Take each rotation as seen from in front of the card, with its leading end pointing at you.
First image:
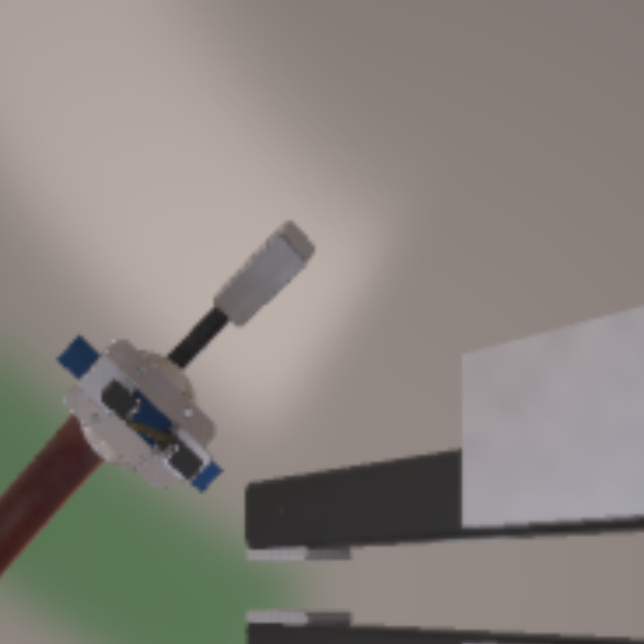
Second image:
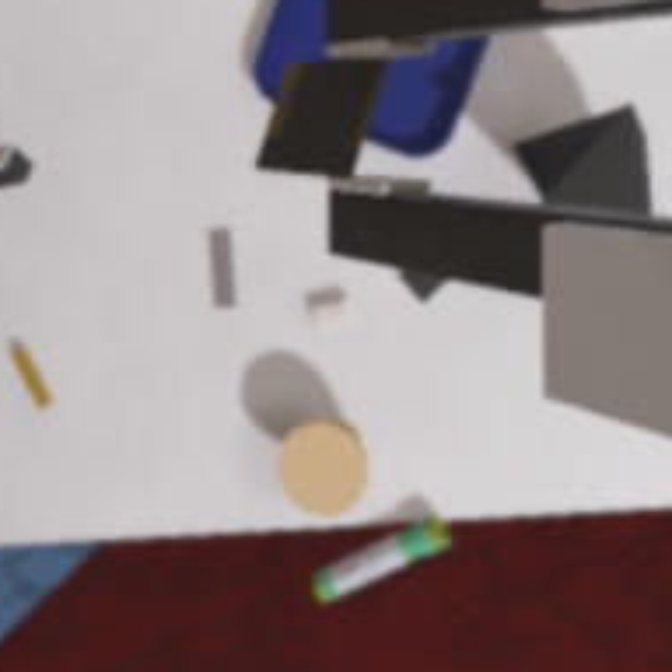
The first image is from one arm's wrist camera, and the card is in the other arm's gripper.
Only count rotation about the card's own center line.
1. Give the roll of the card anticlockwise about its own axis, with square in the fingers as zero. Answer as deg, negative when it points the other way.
21.5
